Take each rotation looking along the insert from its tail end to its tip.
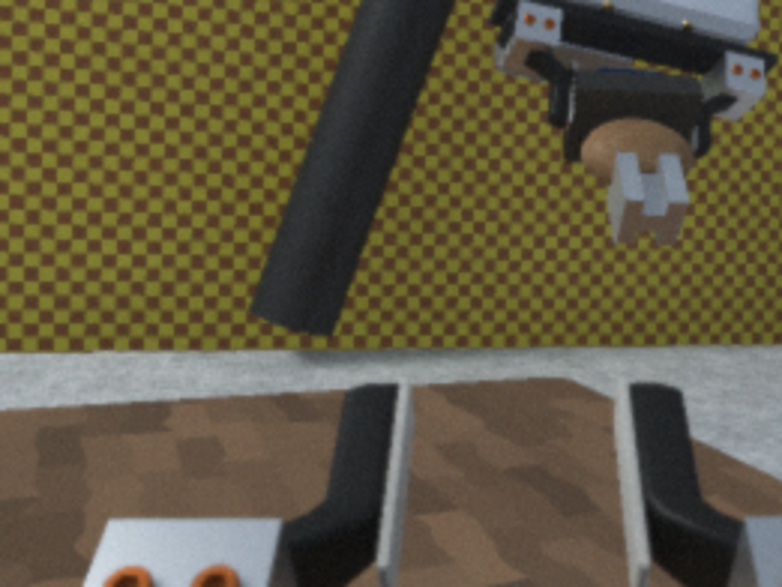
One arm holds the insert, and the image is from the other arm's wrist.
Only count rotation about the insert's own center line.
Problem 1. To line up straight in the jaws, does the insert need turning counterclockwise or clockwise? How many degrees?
counterclockwise, 11 deg
